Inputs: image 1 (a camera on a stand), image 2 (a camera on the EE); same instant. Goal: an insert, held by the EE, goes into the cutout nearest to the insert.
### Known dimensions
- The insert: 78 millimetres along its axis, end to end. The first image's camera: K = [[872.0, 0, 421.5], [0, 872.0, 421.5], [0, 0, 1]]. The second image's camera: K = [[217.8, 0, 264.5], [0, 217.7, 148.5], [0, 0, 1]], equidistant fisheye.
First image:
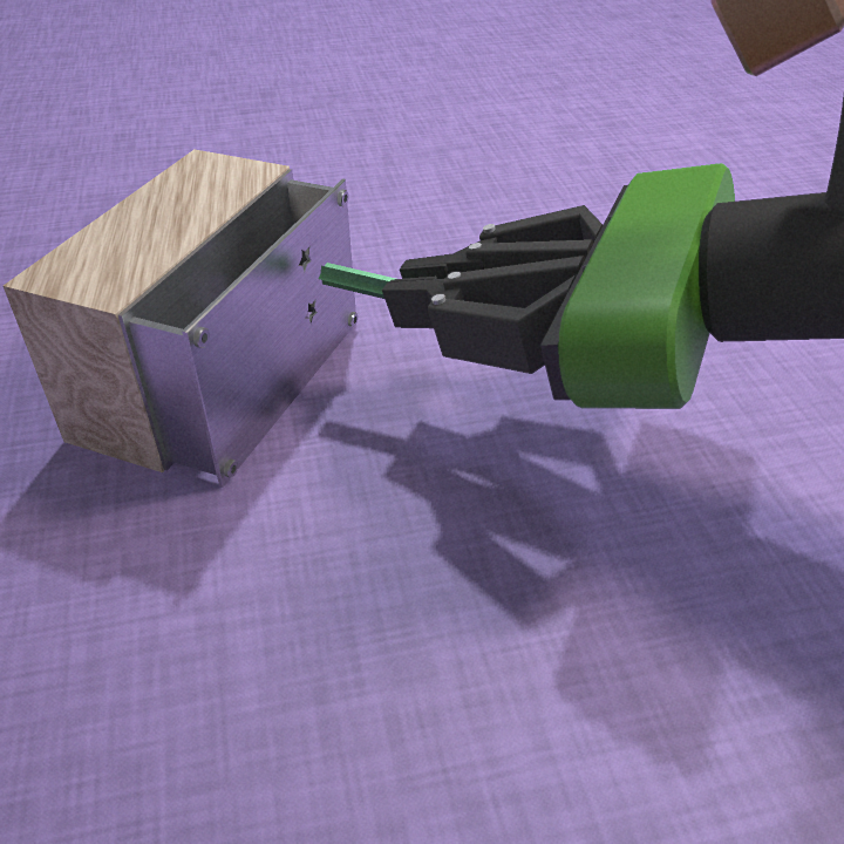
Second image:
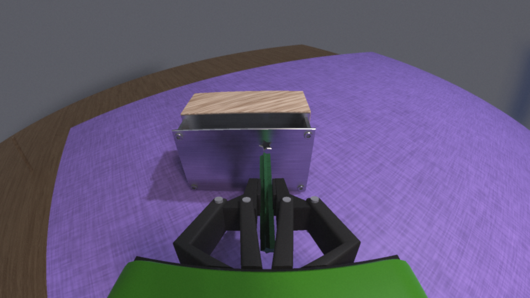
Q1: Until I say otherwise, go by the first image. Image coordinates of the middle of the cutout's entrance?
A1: (305,258)
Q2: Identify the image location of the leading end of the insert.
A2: (323,273)
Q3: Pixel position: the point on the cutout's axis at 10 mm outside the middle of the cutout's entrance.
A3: (328,263)
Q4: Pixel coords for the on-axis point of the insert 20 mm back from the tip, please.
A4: (370,284)
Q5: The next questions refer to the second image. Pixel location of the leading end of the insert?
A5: (265,156)
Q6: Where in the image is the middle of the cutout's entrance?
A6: (265,145)
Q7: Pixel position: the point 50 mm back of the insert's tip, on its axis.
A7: (267,209)
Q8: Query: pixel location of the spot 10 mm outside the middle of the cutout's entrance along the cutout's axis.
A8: (265,153)
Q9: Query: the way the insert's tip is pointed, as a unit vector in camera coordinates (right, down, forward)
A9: [-0.02, -0.64, 0.77]
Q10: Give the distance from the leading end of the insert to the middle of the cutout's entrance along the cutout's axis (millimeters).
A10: 7.5 mm
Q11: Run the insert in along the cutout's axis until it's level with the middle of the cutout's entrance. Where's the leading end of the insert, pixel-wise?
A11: (265,150)
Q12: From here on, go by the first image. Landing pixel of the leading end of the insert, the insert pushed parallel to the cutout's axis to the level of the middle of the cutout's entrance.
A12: (306,269)
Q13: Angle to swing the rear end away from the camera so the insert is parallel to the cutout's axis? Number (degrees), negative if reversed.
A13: -2
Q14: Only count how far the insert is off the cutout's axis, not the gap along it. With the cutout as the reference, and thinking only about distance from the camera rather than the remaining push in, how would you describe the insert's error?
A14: Further from the camera than the target
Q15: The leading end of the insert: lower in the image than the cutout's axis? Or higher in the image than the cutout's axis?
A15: lower
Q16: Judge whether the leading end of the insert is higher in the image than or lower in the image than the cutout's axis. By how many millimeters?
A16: lower, 3.9 mm
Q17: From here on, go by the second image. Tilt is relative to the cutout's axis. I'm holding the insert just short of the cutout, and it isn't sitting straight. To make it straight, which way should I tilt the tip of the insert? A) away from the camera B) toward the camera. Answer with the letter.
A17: A
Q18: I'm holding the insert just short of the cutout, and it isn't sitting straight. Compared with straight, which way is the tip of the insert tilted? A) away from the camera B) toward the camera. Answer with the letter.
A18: B
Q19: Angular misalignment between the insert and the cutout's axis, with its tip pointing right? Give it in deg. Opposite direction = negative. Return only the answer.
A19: -1
